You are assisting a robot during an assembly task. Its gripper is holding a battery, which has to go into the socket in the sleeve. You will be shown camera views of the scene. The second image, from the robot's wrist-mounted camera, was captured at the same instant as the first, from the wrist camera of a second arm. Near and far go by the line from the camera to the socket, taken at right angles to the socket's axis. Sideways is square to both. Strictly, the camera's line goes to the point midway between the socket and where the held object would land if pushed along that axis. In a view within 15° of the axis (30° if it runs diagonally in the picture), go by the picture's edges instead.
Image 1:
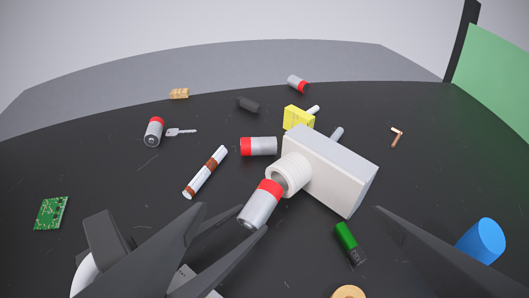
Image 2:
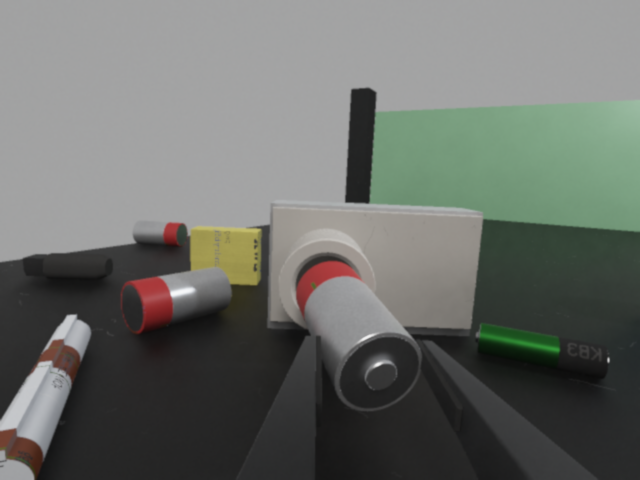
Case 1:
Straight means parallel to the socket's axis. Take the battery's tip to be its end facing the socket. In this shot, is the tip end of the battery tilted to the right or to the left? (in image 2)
It's tilted to the left.

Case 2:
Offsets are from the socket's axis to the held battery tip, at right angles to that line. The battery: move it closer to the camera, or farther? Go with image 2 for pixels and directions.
Farther

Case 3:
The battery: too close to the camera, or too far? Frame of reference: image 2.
Too close

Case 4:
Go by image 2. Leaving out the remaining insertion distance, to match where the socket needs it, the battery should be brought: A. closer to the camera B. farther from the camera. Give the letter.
B

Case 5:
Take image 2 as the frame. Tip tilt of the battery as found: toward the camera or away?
As found, the tip is tilted 12° toward the camera.

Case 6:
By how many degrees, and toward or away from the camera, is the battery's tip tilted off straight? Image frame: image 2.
12 degrees, toward the camera.
